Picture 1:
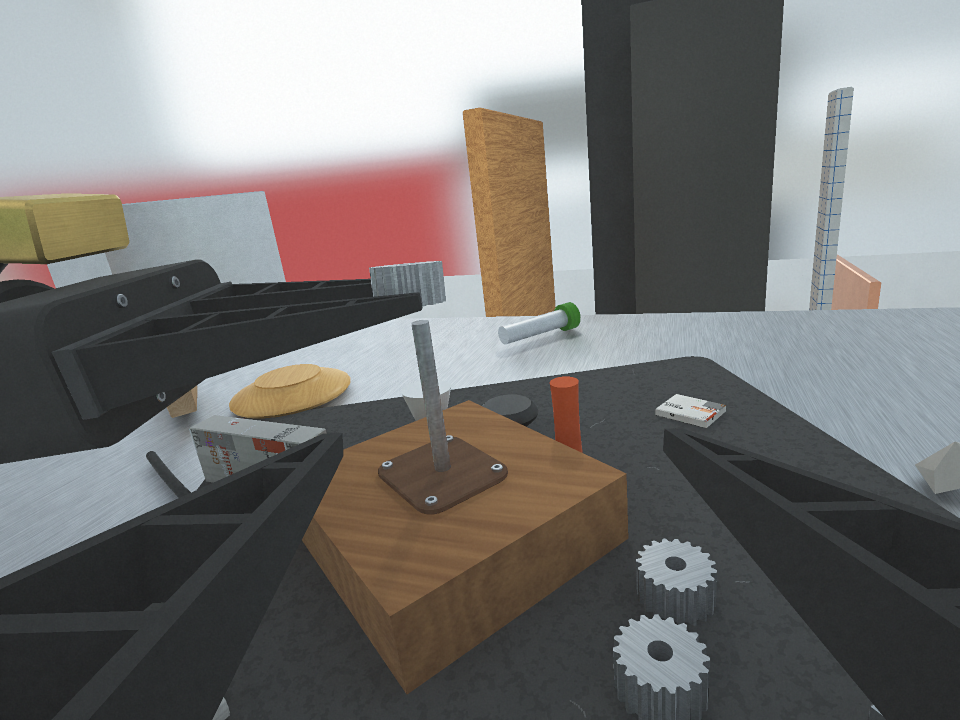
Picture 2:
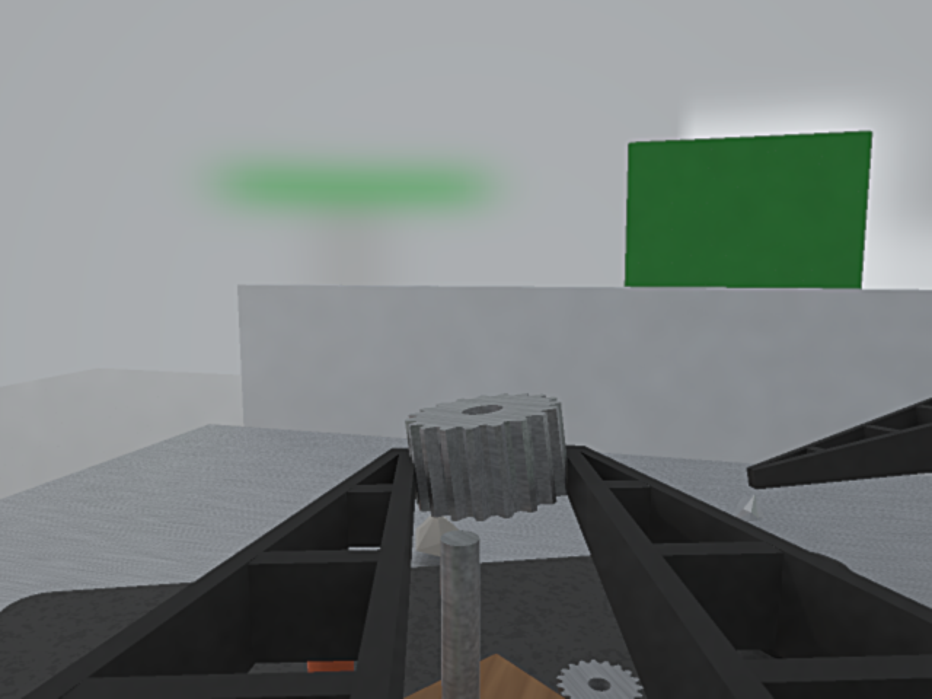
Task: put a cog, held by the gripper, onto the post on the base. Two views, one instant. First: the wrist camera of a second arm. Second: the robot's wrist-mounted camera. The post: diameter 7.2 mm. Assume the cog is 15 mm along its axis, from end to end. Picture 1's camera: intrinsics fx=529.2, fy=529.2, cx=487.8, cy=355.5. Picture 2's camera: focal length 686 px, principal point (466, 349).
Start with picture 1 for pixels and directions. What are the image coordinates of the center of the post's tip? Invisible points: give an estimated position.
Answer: (420, 322)

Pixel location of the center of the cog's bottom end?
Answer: (410, 304)

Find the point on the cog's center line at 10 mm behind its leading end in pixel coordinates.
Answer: (407, 278)

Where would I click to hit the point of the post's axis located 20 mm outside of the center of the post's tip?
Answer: (412, 273)

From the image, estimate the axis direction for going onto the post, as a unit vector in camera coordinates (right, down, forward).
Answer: [0.11, 0.94, 0.32]

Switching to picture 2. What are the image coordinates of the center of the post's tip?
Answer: (459, 537)

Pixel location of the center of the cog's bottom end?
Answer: (492, 492)

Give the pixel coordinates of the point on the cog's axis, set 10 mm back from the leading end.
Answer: (486, 438)

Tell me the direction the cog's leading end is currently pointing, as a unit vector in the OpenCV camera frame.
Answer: [0.12, 0.99, 0.11]

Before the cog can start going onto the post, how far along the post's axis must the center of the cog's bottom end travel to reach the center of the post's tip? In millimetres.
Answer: 9.1 mm

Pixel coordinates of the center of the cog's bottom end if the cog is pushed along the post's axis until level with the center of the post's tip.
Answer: (492, 540)

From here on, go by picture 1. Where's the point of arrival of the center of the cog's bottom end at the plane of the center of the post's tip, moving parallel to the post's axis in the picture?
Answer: (414, 326)

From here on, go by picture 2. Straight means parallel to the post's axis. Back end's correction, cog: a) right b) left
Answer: a

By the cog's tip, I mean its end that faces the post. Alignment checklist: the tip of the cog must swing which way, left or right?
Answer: left

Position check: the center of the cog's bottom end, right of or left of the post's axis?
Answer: Right

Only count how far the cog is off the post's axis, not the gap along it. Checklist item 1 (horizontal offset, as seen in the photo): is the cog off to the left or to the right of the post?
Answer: Right

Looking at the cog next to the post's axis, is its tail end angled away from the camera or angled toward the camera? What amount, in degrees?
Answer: Away, 1°

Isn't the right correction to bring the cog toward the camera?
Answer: No

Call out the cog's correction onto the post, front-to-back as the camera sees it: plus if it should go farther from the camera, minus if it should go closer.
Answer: +1.2 mm

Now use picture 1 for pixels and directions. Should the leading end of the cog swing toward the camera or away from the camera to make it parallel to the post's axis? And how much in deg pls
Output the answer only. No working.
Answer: Away, 7°

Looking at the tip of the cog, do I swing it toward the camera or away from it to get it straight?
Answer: Away
